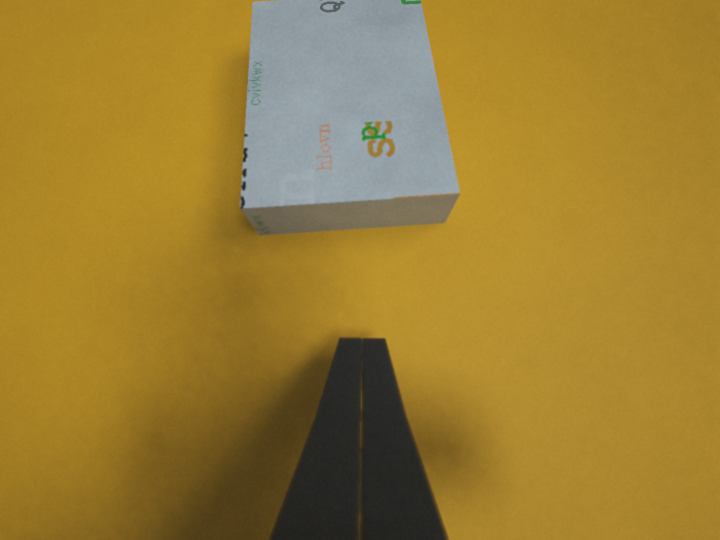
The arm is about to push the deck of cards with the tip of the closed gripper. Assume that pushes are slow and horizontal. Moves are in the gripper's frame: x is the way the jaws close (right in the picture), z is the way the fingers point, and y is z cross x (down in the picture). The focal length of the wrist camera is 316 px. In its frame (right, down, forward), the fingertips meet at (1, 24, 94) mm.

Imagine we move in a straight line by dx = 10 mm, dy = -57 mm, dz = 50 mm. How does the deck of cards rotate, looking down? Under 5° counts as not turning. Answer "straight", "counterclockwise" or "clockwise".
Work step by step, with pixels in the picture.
The push goes from (362, 349) to (391, 142).
In the picture, it goes mostly up.
The center of mass is at (344, 106). Projected to the push's height, it's at (344, 111).
The push's line passes right of the center of mass.
Pushing up, right of the center of mass, turns it counterclockwise.
Answer: counterclockwise
